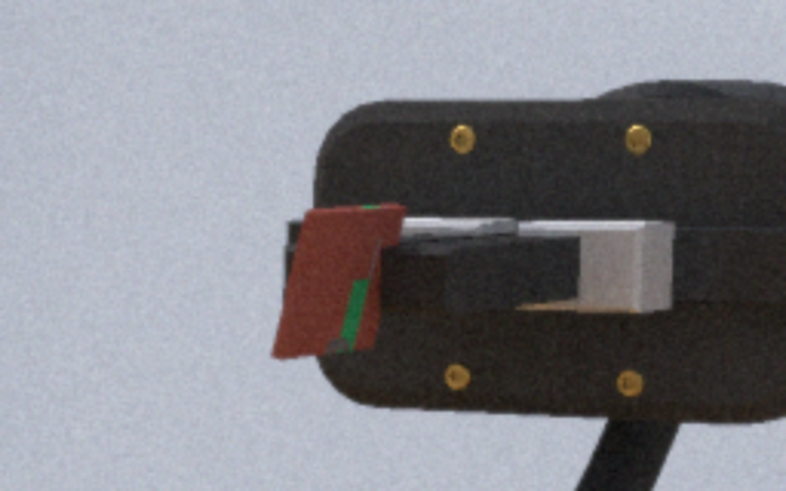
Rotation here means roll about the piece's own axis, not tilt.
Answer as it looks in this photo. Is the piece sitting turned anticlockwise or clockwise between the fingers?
Clockwise
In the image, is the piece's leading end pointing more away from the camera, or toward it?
Toward
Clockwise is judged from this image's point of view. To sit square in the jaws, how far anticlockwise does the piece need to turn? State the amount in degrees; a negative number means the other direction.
14
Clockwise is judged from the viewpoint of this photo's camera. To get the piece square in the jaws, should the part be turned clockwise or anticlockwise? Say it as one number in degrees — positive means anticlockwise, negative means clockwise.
14
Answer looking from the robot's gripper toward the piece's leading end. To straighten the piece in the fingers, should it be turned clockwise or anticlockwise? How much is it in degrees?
14° clockwise
